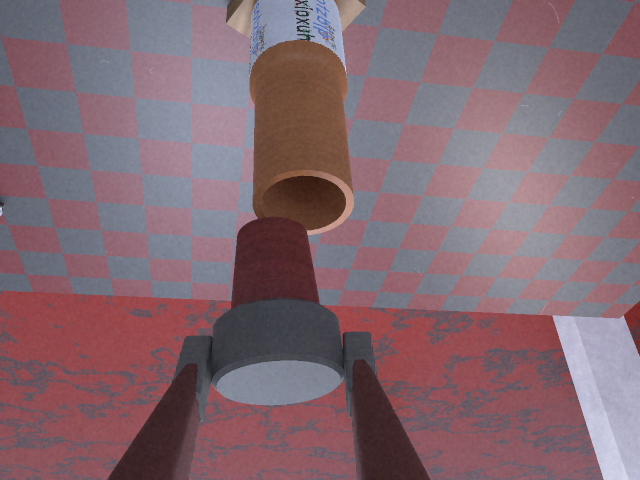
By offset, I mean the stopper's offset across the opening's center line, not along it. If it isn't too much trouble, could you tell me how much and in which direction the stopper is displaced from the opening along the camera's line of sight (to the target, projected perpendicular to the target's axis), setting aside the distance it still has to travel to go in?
8.0 mm away from the camera
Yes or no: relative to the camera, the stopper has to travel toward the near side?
Yes
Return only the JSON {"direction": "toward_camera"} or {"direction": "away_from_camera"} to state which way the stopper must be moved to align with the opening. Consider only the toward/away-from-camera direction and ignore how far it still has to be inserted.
{"direction": "toward_camera"}
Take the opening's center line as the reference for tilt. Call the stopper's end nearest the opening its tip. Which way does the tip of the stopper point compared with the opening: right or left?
Left
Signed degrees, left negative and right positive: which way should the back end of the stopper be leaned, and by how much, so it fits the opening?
-2°
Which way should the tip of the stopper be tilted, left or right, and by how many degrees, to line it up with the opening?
Right, 2 degrees
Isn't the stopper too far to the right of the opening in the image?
No
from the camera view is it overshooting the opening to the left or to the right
to the left
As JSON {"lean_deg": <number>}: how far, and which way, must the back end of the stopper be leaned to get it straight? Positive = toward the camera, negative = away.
{"lean_deg": 3}
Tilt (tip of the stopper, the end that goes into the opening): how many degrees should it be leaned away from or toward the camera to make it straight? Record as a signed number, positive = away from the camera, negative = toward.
3°
